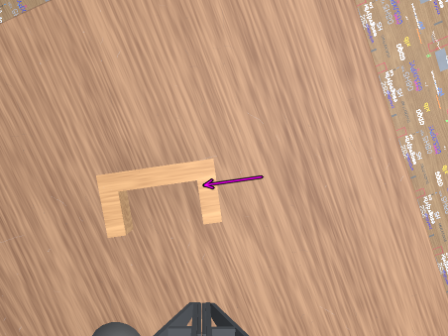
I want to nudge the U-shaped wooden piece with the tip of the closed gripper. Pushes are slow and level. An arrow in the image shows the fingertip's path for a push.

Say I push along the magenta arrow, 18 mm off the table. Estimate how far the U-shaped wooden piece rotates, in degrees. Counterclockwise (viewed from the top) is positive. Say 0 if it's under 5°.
0

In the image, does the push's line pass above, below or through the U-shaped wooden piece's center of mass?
Through it

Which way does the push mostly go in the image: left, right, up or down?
left

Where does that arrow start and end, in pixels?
From (261, 176) to (204, 185)
